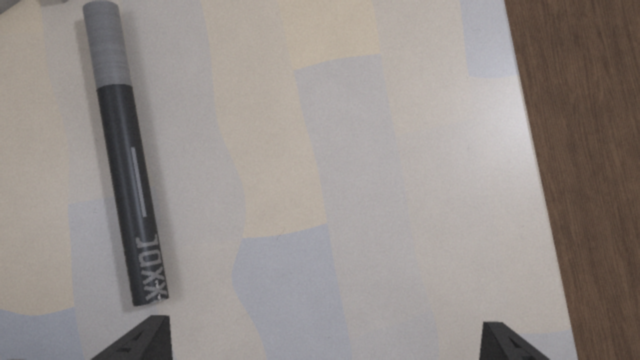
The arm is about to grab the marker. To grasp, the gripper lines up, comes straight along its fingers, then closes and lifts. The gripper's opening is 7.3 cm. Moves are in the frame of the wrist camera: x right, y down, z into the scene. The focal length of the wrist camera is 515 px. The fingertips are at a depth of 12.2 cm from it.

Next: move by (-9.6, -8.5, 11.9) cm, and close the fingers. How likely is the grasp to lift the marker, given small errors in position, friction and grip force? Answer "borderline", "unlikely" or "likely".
likely

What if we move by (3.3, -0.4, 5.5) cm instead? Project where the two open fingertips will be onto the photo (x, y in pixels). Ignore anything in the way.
(314, 281) and (527, 285)

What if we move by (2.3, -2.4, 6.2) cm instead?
(285, 221) and (490, 224)

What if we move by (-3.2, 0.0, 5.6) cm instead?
(125, 290) and (335, 294)
